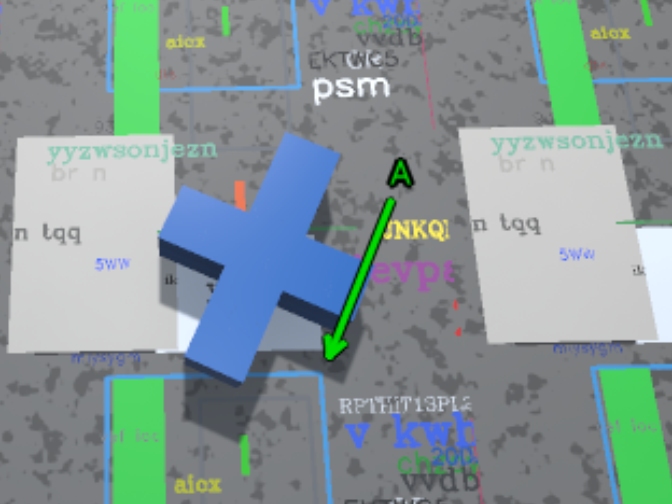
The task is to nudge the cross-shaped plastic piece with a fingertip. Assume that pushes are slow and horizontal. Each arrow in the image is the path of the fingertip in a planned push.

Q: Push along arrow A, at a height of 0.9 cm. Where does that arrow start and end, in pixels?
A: From (391, 201) to (329, 356)

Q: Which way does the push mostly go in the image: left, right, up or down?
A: down

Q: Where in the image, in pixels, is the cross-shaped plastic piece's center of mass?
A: (261, 260)

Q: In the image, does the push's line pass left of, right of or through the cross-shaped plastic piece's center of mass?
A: Right of it

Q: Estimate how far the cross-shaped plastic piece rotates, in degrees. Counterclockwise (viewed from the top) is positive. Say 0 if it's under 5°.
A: -44
